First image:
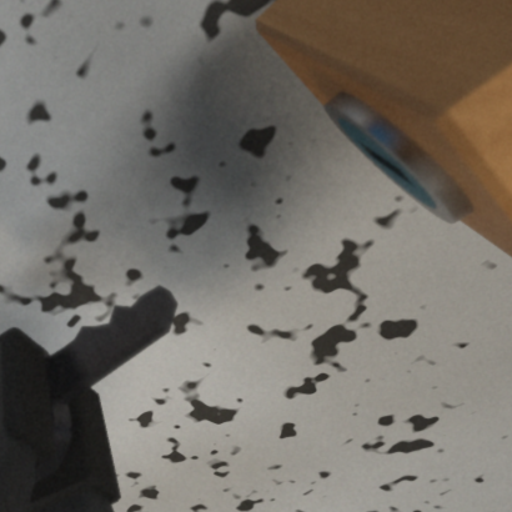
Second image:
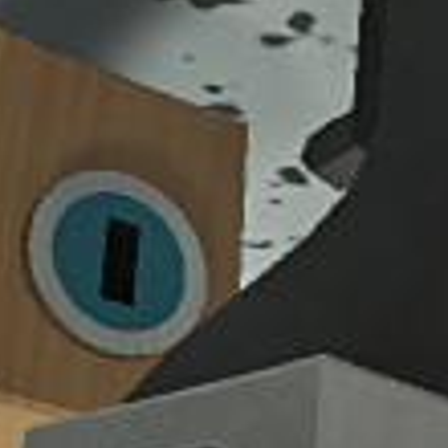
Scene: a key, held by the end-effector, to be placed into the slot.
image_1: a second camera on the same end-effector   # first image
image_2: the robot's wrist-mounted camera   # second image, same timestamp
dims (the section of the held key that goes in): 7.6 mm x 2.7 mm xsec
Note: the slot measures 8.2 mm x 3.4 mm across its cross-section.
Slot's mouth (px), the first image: [384, 161]
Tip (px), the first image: [168, 294]
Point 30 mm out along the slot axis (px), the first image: [169, 312]
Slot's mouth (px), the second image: [120, 261]
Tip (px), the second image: [317, 158]
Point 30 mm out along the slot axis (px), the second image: [308, 152]
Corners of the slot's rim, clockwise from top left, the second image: [107, 215], [140, 226], [133, 307], [99, 297]
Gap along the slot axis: 2.84 cm
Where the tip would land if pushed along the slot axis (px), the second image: [139, 259]
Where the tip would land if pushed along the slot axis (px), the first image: [371, 148]
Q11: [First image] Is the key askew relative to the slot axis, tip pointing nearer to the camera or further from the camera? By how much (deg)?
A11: 0°
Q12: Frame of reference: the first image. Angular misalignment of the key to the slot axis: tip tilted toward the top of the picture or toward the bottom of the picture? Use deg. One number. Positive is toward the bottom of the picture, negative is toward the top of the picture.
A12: -1
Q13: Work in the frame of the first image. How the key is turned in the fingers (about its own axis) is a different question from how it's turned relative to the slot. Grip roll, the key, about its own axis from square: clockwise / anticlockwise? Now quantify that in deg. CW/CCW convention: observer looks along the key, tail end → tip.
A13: 14° clockwise
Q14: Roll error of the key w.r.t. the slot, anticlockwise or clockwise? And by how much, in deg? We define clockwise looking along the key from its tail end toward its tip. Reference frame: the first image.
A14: 18° clockwise
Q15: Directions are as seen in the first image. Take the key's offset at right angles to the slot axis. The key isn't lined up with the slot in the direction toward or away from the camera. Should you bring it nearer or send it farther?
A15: Farther
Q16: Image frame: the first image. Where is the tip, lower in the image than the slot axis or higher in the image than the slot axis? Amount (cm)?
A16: 0.19 cm higher
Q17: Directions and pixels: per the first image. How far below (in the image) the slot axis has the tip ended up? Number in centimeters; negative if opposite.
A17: -0.19
